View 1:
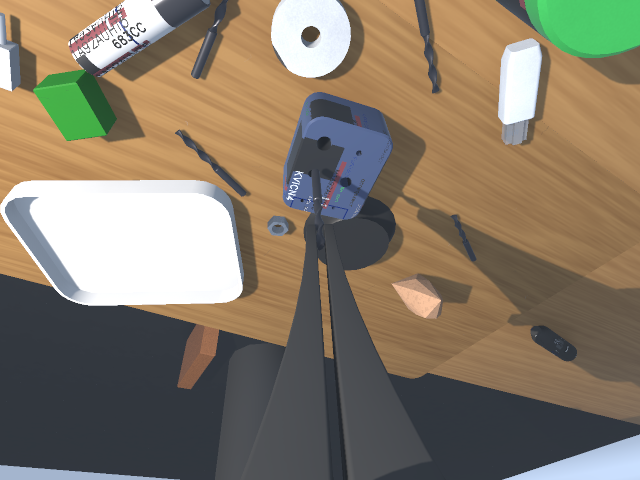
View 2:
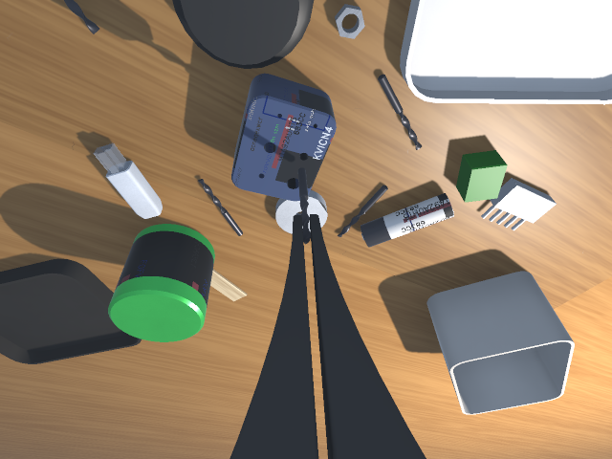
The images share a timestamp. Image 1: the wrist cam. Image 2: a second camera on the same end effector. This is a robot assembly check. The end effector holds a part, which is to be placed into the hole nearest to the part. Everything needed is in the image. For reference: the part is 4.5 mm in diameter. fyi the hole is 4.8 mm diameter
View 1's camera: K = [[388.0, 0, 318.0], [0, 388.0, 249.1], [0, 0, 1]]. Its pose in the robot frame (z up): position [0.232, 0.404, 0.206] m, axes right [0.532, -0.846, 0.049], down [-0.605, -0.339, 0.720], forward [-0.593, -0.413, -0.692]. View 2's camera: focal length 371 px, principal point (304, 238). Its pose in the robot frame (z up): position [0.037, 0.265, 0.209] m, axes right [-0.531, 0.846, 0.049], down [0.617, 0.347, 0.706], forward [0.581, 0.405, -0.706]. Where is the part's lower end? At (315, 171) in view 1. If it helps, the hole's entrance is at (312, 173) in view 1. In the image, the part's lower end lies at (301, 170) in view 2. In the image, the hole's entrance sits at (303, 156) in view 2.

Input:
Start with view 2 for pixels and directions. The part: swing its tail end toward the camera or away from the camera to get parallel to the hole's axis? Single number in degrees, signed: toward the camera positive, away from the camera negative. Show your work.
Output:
If it were straight, the part would be seen about 35° from end-on
It's seen about 35° from end-on
Its tail end leans 35 - 35 = 0°
Answer: 0
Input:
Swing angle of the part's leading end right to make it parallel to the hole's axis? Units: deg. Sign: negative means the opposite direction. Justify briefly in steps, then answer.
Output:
Leading end at (301, 170)
50 mm back along its center line: (306, 232)
If it were straight, that would be at (306, 232)
The difference has a component of 0.0 px left
At about 2.14 px/mm, that's 0.0 / 2.14 = 0.0 mm
Its tail end leans asin(0.0 / 50) = 0° that way
Answer: 0
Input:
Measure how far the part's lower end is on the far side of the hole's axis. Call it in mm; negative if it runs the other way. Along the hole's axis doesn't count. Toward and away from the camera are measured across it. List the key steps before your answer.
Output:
View 2: leading end at (301, 170), hole at (303, 156)
View 1: leading end at (315, 171), hole at (312, 173)
Let g be the gap along the axis, d the offset away from view 2's camera, and s the offset to the right in view 2
s ≈ -1.7 mm
In view 2 it looks 7.5 mm out along the axis: 0.54 g + 0.84 d + 0.01 s = 7.5
In view 1 it looks -1.0 mm out along the axis: 0.58 g - 0.82 d + 0.02 s = -1.0
Solving: g = 5.8 mm, d = 5.2 mm
Answer: 5.2
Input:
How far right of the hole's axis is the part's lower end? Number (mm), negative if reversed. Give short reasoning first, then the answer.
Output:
Leading end at (301, 170), hole at (303, 156)
Gap along the axis ≈ 5.7 mm
Pushed straight in, it lands at (301, 164)
Its miss has a component of 3.0 px left
Scale that way ≈ 1.76 px/mm
Offset = 3.0 / 1.76 = 1.7 mm
Answer: -1.7
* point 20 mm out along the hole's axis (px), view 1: (314, 196)
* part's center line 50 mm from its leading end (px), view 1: (320, 237)
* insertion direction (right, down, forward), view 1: [-0.05, -0.72, 0.69]
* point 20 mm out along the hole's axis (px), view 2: (305, 177)
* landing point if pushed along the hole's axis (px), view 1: (315, 165)
